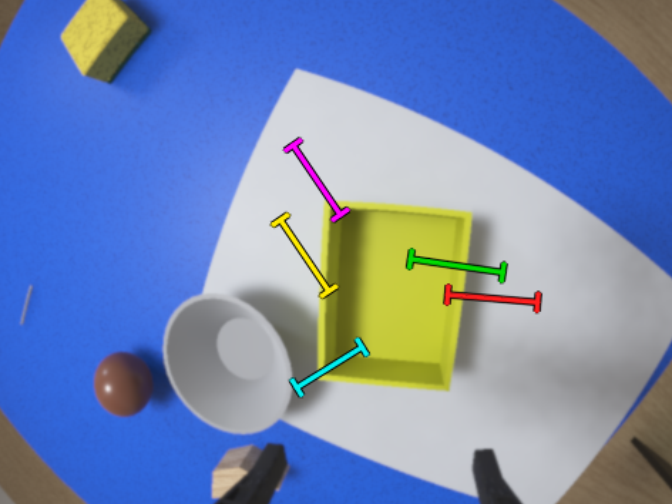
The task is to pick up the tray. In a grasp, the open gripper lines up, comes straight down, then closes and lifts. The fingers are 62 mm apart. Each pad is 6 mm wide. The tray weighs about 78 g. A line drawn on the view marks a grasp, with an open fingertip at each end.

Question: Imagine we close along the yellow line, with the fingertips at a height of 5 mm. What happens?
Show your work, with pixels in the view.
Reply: Open fingertips: (280, 219) and (328, 291)
Way in: a finger hits the tray at (321, 299).
Answer: A finger hits the tray on the way in.
